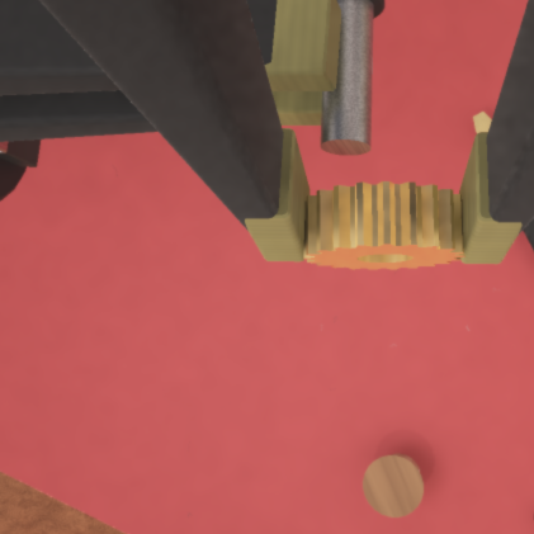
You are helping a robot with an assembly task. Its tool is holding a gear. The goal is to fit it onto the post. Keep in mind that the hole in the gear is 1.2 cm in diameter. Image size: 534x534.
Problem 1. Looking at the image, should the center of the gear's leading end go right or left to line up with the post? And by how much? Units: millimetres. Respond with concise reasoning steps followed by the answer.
Leading end at (384, 202), post at (345, 147)
Gap along the axis ≈ 9.6 mm
Pushed straight on, it lands at (384, 159)
Its miss has a component of 39.2 px right
Scale that way ≈ 4.72 px/mm
Offset = 39.2 / 4.72 = 8.3 mm
So: Left, 8.3 mm
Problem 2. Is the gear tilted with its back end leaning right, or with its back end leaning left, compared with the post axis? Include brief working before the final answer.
Leading end at (384, 202)
10 mm back along its center line: (384, 248)
If it were straight, that would be at (383, 248)
The difference has a component of 1.6 px right
At about 4.68 px/mm, that's 1.6 / 4.68 = 0.3 mm
Its back end leans asin(0.3 / 10) = 2° that way, so its leading end points left
So: Right
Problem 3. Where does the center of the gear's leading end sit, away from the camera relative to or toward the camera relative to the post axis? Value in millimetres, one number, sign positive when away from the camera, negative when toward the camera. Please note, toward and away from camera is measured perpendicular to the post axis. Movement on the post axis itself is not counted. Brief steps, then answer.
Leading end at (384, 202), post at (345, 147)
Gap along the axis ≈ 9.6 mm
Pushed straight on, it lands at (384, 159)
Its miss has a component of 10.8 px away from the camera
Scale that way ≈ 1.46 px/mm
Offset = 10.8 / 1.46 = 7.4 mm
So: 7.4
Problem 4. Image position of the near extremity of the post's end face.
(345, 139)
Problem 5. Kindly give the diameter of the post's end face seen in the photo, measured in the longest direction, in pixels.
51 px
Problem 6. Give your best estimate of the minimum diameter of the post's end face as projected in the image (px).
16 px
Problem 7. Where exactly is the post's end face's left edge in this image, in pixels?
(320, 147)
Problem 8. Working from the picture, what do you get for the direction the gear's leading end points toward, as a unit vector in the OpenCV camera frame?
[-0.02, -0.99, 0.16]
